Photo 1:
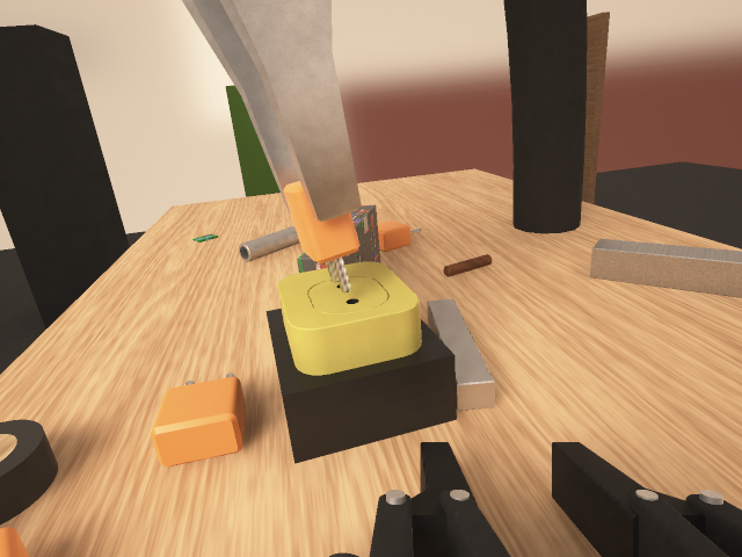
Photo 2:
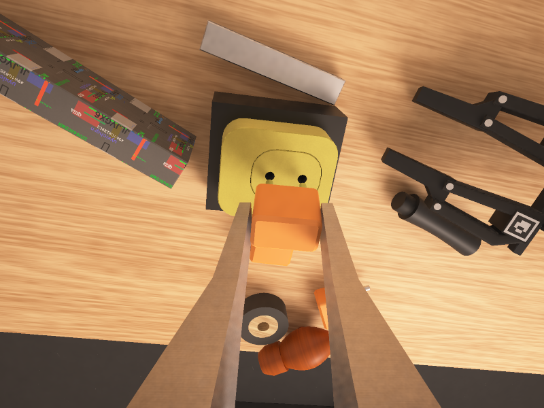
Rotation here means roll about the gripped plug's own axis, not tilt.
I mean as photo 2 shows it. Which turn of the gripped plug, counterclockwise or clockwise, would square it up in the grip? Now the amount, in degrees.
counterclockwise, 6°
